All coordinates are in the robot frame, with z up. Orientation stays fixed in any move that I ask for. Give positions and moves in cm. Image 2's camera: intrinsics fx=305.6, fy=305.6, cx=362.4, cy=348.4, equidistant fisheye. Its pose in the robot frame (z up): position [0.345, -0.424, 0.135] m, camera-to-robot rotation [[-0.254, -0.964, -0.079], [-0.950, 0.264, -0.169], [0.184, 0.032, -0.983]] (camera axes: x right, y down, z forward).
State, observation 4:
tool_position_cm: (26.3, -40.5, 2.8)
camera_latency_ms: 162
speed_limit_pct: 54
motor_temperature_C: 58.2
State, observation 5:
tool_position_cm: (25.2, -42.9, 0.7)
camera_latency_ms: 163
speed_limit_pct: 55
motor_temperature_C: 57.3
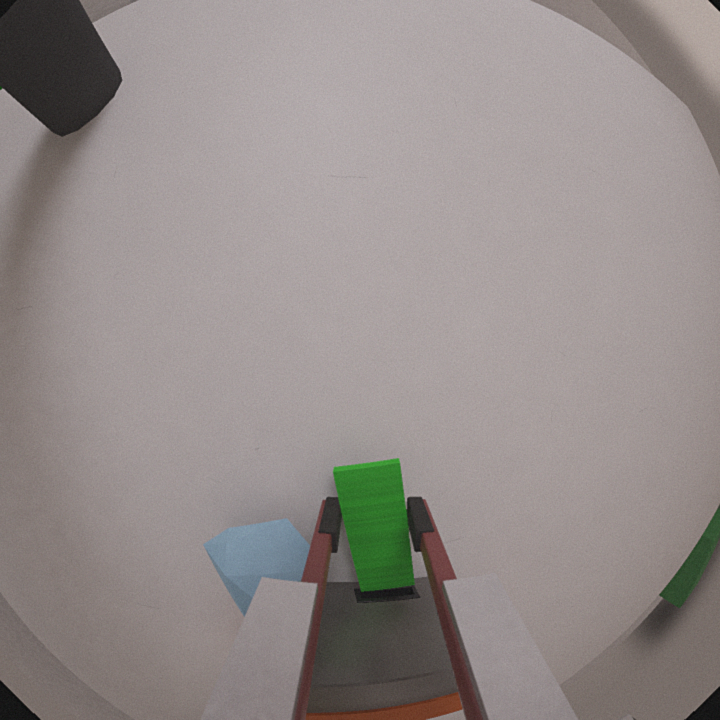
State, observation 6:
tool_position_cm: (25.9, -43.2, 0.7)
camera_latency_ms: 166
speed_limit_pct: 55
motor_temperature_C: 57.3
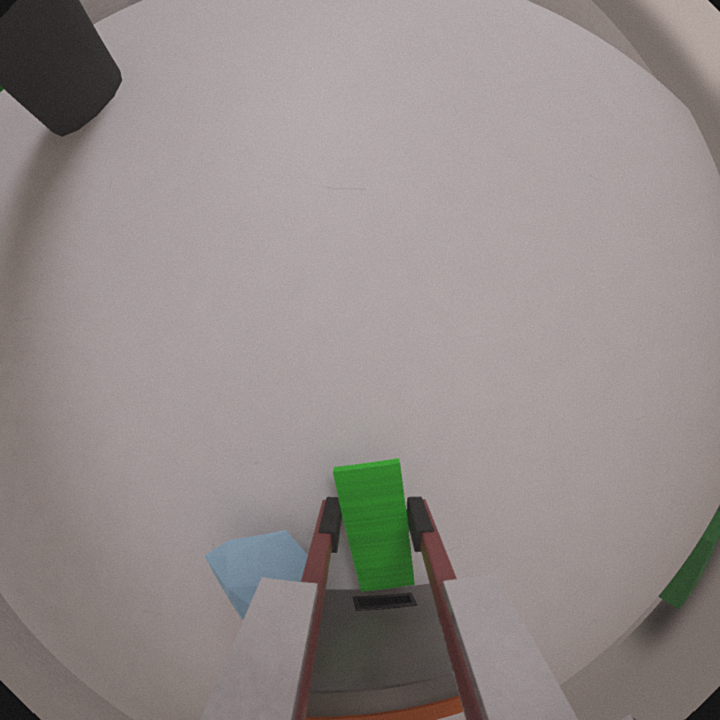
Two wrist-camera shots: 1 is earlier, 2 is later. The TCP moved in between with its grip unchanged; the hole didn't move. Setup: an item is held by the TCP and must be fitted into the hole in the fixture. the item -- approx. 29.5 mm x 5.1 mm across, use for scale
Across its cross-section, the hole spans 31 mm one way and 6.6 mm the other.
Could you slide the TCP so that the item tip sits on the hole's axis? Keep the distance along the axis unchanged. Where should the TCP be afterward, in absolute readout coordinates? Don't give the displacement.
(25.9, -43.3, 0.8)

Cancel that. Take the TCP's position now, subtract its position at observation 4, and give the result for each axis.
(-0.4, -2.7, -2.1)

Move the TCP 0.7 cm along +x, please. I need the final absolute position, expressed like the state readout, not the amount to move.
(26.6, -43.2, 0.7)

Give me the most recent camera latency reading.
166 ms
